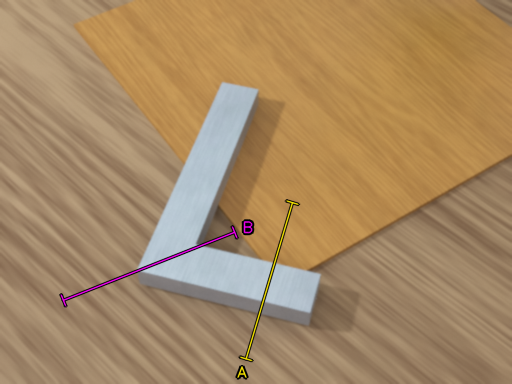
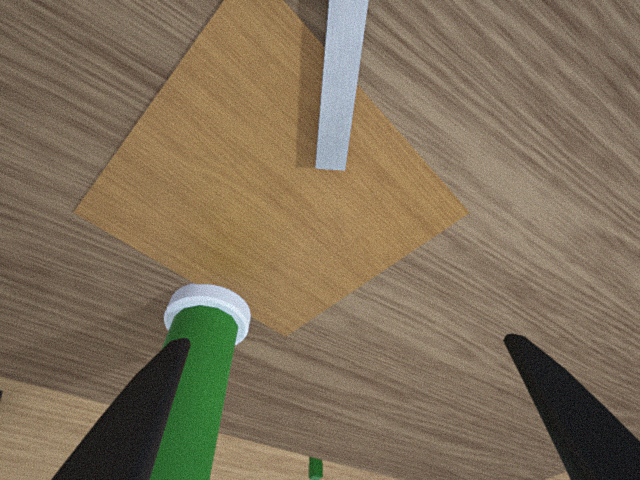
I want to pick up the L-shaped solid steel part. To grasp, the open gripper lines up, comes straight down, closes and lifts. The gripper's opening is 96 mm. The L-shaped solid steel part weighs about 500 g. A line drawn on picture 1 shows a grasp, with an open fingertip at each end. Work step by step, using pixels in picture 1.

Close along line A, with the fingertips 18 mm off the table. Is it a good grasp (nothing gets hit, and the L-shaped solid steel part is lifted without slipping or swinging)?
Open fingertips: (246, 358) and (292, 202)
Way in: clear.
Between the pads: nothing. They close 5 mm short of it.
Answer: No.
